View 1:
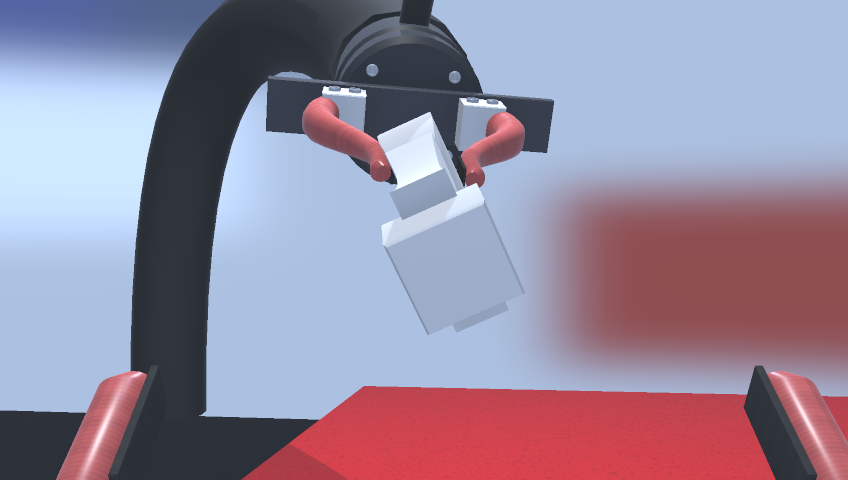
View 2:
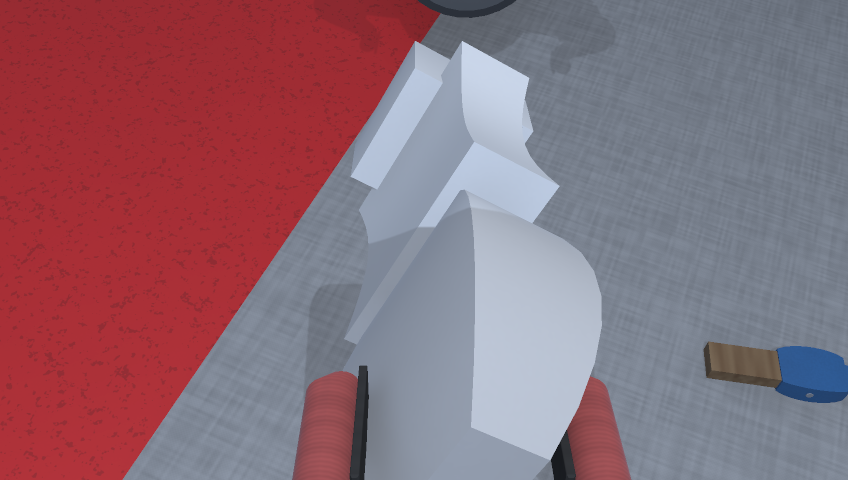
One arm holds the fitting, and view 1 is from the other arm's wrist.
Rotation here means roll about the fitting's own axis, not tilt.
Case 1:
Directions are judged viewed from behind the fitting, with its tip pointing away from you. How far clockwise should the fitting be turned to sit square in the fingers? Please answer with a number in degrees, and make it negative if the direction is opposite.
-29
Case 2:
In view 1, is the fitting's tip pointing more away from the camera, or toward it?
Toward
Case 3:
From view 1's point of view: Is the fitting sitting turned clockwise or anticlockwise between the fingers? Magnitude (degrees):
29° anticlockwise
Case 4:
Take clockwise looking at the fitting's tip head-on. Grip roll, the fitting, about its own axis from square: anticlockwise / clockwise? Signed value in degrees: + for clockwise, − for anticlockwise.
-29
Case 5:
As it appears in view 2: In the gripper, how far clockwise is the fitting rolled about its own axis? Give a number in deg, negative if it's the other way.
+29
